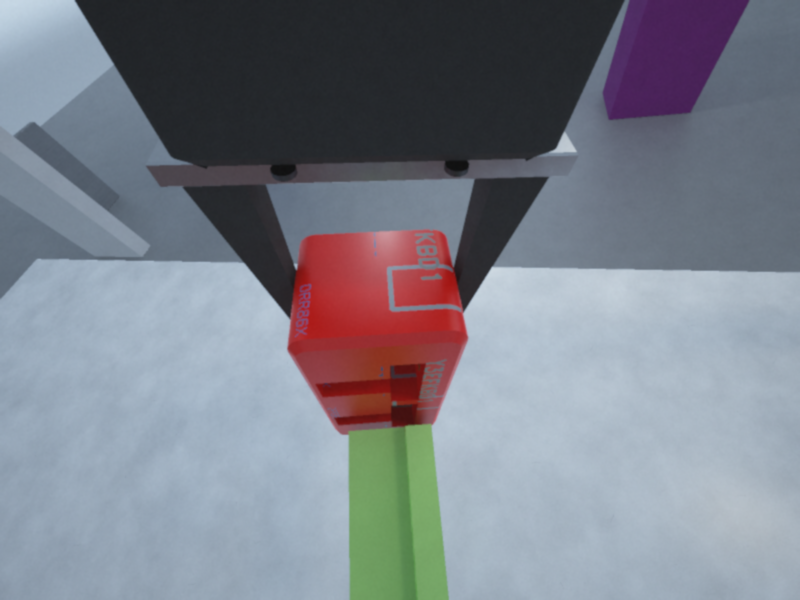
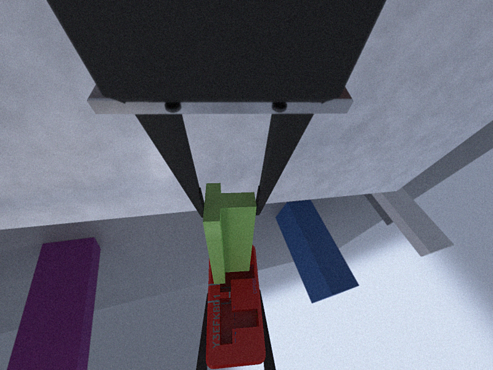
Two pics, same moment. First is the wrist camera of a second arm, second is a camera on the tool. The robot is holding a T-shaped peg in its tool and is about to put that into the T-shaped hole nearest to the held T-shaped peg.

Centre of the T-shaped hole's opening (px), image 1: (376, 418)
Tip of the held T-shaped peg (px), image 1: (388, 428)
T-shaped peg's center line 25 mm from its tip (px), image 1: (391, 489)
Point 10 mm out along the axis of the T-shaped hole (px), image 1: (377, 441)
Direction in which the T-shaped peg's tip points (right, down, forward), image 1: [-0.07, -0.92, 0.39]
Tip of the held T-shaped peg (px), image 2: (231, 265)
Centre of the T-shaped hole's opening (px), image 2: (237, 272)
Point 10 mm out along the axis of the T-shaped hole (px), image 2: (237, 269)
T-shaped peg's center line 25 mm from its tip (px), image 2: (231, 253)
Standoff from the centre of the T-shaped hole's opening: 0.3 cm
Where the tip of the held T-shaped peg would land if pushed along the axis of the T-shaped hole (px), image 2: (231, 266)
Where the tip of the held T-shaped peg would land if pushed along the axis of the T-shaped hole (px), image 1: (388, 421)
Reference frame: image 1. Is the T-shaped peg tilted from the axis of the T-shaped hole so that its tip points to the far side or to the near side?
Near side
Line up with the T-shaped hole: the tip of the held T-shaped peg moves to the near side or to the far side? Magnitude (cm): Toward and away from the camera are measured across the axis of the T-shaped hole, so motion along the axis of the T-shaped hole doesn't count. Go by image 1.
0.6 cm to the near side
